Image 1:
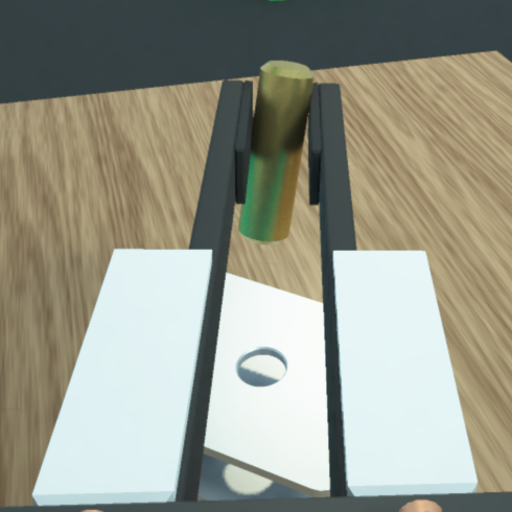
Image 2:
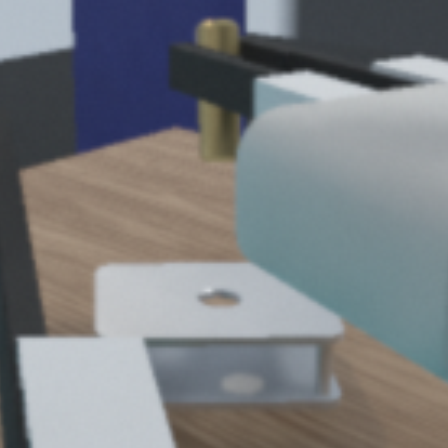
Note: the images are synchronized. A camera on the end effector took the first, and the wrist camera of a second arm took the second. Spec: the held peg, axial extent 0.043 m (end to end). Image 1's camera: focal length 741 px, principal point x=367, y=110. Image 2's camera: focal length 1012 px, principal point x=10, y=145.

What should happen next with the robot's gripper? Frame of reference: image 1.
Swing the held peg's top 7.5 degrees left and 14.2 degrees towards the camera, pivoting on its tip. Then guide it straight in.

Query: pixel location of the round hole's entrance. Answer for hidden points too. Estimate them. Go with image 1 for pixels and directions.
x=261, y=366

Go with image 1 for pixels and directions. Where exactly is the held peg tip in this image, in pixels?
x=262, y=236

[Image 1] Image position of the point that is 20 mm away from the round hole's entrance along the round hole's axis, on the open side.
x=262, y=312

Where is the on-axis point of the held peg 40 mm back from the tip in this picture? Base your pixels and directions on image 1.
x=286, y=79

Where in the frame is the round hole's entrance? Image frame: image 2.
x=219, y=297

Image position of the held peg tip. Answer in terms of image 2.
x=220, y=162

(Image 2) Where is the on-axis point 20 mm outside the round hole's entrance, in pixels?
x=220, y=239

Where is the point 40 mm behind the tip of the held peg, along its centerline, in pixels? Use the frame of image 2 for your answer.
x=217, y=33

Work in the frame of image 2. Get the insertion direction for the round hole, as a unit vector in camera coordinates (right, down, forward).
[0.05, 0.96, 0.27]

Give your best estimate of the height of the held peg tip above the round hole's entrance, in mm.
45.3 mm

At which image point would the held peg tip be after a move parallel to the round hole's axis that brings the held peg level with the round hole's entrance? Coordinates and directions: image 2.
x=219, y=297

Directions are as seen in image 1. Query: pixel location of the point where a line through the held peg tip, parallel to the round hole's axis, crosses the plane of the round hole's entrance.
x=262, y=366

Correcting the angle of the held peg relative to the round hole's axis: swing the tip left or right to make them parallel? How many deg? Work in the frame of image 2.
Left, 1.5 degrees
